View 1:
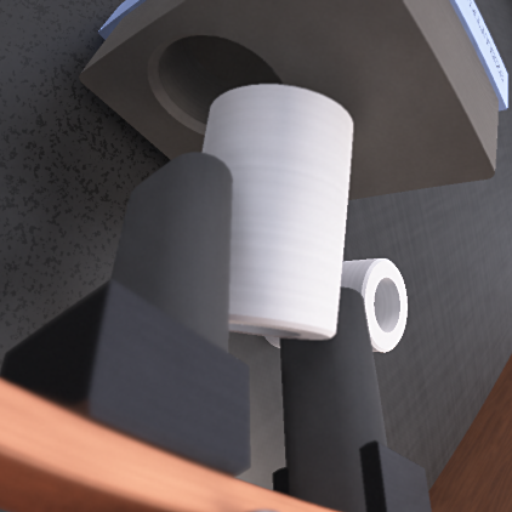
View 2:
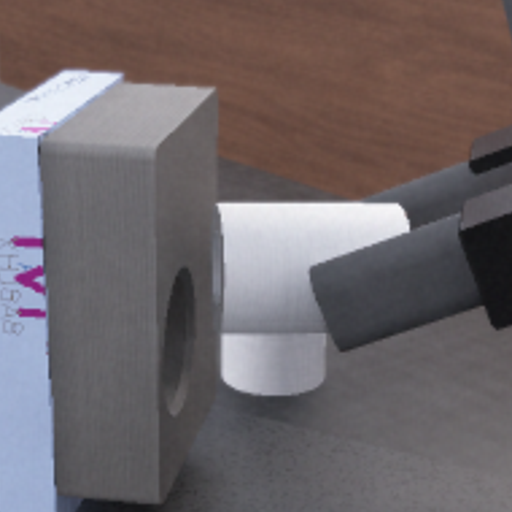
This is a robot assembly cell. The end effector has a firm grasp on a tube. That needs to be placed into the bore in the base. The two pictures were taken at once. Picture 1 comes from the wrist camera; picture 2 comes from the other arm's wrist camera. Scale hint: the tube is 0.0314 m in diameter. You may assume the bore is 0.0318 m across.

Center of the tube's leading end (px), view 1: (281, 122)
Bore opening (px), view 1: (216, 92)
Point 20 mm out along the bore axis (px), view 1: (183, 155)
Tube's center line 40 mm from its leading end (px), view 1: (258, 304)
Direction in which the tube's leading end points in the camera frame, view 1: [0.12, -0.98, 0.16]
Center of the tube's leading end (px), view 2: (216, 269)
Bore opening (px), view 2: (180, 341)
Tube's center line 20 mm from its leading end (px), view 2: (298, 269)
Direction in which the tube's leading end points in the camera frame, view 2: [-0.98, 0.03, -0.19]
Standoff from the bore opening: 7.0 mm
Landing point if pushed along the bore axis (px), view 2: (187, 267)
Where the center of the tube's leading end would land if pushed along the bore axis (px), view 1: (289, 100)
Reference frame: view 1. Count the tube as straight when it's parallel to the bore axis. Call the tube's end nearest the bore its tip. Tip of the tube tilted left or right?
Left
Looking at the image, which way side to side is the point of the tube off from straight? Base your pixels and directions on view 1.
Left
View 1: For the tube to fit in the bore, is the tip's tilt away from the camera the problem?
No
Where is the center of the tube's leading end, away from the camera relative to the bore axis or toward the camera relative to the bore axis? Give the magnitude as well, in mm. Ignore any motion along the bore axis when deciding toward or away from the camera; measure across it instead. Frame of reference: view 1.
Toward, 8.2 mm
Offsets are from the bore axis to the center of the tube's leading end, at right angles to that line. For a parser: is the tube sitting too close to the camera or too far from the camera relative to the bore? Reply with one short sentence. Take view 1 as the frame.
It is too close to the camera.
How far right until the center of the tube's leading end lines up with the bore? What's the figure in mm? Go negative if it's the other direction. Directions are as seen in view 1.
-16.2
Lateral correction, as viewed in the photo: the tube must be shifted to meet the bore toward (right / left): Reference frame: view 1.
Left
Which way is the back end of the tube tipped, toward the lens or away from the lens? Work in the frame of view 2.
Away from the lens
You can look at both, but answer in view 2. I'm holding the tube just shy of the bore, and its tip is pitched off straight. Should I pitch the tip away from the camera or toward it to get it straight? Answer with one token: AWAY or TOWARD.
AWAY
